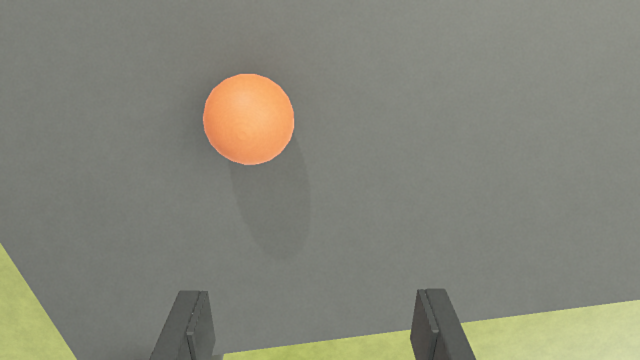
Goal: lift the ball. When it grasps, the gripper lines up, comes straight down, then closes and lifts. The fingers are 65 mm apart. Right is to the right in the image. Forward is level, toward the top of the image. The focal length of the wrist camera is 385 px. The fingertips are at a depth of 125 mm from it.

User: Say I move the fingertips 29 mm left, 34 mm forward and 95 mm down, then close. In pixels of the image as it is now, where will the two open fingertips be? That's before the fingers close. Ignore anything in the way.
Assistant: (190, 121) and (320, 121)

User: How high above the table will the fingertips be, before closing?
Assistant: 27 mm

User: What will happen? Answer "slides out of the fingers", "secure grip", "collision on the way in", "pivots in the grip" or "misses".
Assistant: secure grip
